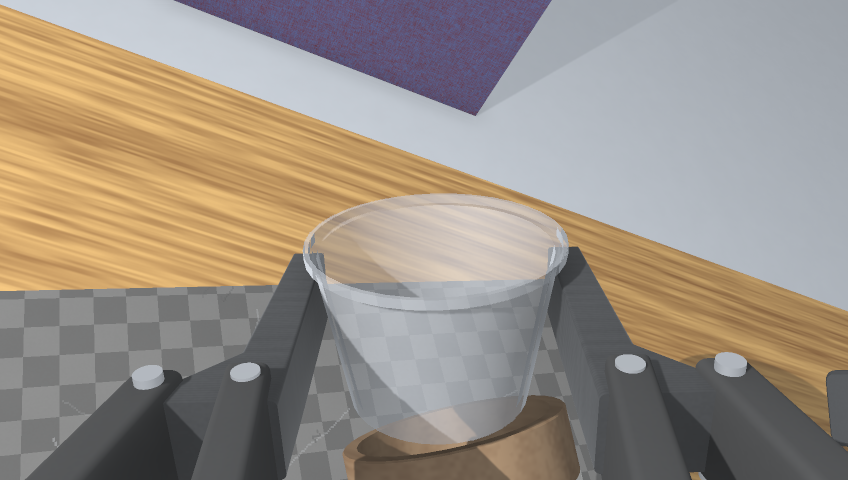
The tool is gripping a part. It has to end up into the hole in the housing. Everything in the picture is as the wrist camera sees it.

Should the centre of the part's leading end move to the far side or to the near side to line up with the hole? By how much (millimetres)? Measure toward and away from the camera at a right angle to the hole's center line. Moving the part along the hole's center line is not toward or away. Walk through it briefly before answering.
Leading end at (439, 387), hole at (453, 425)
Gap along the axis ≈ 11.8 mm
Pushed straight in, it lands at (450, 439)
Its miss has a component of 13.9 px to the near side
Scale that way ≈ 0.88 px/mm
Offset = 13.9 / 0.88 = 15.8 mm
So: 15.8 mm to the far side
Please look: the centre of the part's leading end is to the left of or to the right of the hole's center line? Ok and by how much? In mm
1.3 mm left
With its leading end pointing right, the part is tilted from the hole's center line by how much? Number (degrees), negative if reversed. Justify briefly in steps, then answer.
Leading end at (439, 387)
30 mm back along its center line: (435, 266)
If it were straight, that would be at (410, 257)
The difference has a component of 22.1 px right
At about 4.61 px/mm, that's 22.1 / 4.61 = 4.8 mm
Its back end leans asin(4.8 / 30) = 9° that way, so its leading end points left
So: -9
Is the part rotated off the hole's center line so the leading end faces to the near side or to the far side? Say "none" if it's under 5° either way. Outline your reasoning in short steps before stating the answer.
If it were straight, the part would be seen about 82° from end-on
It's seen about 55° from end-on
Its back end leans 82 - 55 = 27° to the near side, so its leading end points to the far side
So: far side
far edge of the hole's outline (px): (449, 408)
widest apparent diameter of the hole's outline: 197 px
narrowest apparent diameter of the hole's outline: 40 px
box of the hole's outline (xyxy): [357, 398, 549, 456]
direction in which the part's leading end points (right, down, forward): [0.03, 0.92, 0.40]
